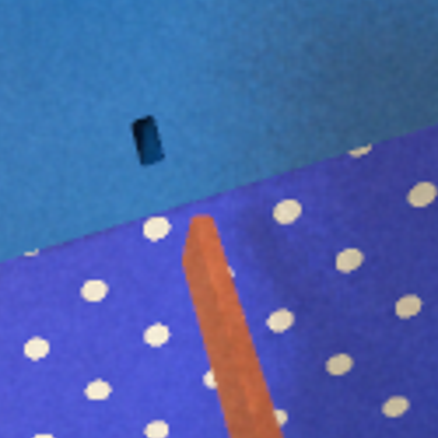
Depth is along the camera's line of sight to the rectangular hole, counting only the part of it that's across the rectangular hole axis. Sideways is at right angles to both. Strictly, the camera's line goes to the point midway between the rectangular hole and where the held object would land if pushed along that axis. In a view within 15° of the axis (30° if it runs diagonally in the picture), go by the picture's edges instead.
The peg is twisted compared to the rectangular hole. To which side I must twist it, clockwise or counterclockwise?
Counterclockwise
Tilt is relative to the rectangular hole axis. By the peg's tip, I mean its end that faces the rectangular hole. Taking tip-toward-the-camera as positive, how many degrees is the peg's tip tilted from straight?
5 degrees
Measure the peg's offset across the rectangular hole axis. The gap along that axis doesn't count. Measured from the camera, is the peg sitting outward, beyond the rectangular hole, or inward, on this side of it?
Inward
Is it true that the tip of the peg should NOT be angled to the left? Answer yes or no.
no
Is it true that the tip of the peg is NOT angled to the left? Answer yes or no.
yes
